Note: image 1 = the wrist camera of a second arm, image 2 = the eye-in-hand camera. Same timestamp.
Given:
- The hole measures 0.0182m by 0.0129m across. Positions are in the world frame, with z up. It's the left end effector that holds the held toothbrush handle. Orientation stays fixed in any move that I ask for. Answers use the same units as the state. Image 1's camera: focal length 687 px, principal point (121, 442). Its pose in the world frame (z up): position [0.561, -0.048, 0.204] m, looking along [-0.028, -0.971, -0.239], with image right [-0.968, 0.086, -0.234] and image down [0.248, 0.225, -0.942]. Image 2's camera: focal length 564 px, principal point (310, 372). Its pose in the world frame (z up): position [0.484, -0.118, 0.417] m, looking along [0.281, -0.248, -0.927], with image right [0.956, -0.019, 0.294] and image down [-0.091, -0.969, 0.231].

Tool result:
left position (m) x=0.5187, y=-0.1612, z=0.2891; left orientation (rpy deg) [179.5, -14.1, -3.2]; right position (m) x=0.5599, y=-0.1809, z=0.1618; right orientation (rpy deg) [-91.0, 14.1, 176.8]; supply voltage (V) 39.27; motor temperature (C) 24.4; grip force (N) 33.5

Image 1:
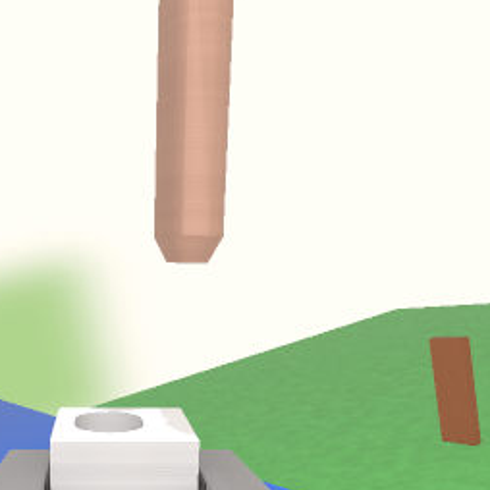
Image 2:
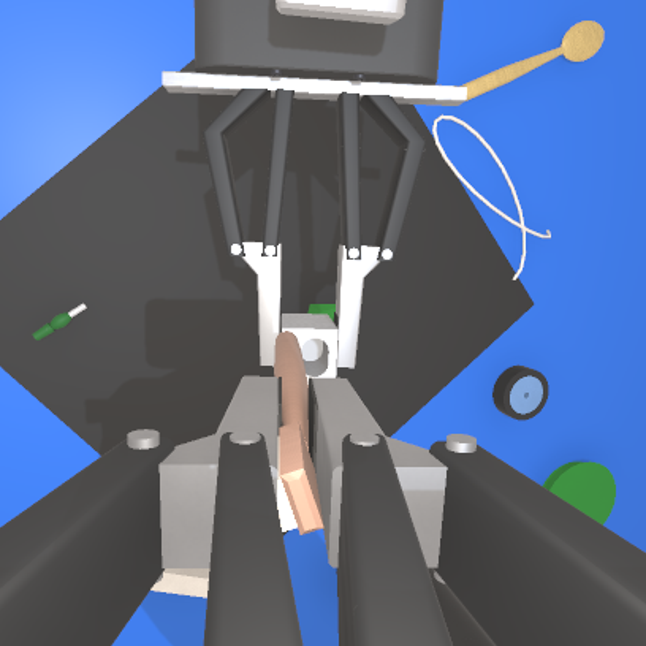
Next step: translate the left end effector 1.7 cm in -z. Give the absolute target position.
x=0.5187, y=-0.1612, z=0.2721
